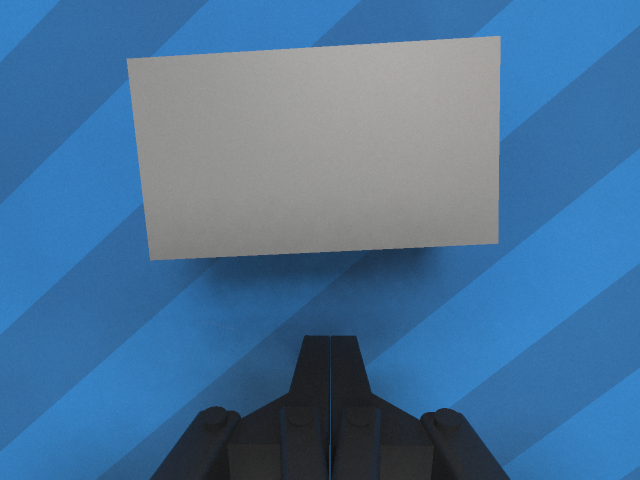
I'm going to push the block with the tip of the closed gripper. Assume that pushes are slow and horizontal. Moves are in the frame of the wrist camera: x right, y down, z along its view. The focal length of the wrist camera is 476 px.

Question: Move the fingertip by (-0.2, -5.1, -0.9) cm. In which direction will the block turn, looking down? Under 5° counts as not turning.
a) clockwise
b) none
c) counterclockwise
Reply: b

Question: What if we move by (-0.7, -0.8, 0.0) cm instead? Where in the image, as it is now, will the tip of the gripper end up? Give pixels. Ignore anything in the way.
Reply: (302, 341)
